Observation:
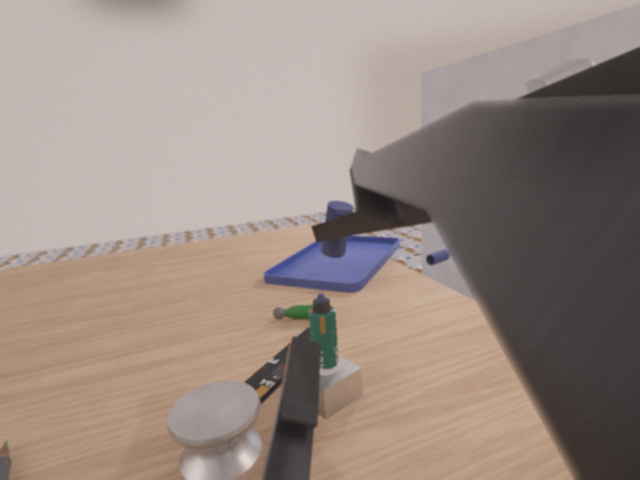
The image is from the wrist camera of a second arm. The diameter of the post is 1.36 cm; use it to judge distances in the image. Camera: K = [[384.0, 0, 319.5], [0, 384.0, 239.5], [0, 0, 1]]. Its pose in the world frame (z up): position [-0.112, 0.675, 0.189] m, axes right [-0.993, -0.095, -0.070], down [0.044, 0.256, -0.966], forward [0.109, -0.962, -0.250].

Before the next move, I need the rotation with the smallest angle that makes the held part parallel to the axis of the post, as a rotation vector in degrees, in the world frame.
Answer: [11, 13, 0]
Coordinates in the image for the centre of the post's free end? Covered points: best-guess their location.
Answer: (320, 294)
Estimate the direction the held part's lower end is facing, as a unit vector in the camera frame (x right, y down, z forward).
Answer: [-0.13, 0.89, 0.44]
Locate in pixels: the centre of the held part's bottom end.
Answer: (332, 252)
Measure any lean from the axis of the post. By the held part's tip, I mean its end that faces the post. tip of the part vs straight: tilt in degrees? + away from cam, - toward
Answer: +12°
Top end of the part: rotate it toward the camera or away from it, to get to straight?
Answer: Away
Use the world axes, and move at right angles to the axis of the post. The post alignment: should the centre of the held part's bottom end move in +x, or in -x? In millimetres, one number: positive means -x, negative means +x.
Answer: -10.5
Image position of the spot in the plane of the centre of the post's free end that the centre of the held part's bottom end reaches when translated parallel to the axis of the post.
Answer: (335, 294)
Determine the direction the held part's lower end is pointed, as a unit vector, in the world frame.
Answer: [0.22, -0.18, -0.96]
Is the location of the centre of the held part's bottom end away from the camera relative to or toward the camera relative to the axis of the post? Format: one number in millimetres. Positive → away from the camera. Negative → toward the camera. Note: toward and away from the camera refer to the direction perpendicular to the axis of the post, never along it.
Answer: -1.6
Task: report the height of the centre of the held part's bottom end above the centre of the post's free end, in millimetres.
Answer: 30.8 mm
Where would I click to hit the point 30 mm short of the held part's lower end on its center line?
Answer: (339, 211)
